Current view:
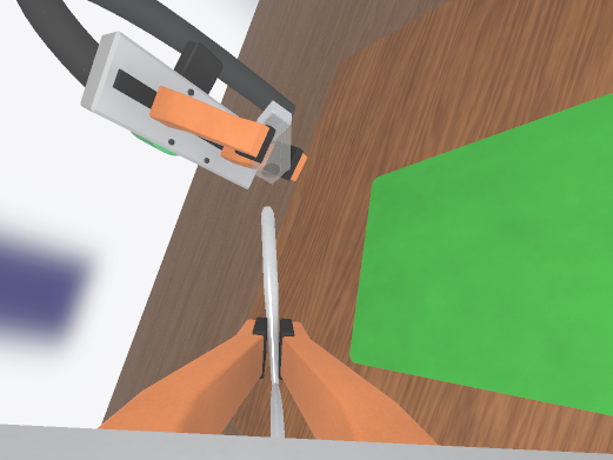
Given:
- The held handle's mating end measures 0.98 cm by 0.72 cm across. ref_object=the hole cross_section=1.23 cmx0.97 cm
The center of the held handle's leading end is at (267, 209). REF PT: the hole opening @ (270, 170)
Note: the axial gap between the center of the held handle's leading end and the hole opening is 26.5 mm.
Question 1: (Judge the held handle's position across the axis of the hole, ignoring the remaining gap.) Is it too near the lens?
No
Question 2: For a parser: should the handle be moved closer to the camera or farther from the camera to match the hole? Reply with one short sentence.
It should be moved closer to the camera.
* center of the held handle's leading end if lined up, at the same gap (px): (268, 207)
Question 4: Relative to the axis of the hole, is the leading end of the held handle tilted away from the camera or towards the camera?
towards
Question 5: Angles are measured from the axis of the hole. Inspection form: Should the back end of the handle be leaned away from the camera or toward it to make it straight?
The back end should be leaned 4° toward the camera.
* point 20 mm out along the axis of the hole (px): (269, 198)
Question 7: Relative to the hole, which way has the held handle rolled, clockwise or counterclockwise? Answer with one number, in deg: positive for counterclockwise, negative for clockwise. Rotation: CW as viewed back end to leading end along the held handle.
36
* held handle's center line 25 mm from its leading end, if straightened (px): (264, 248)
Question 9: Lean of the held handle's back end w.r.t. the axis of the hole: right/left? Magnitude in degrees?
5 degrees right
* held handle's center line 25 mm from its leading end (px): (269, 250)
